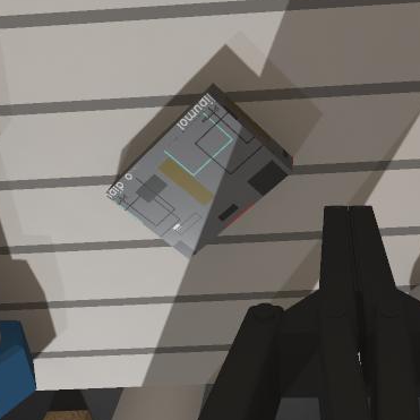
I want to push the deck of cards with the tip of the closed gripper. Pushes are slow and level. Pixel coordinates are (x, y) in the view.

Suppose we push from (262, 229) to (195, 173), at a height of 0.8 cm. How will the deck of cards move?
It slides along with almost no turn.
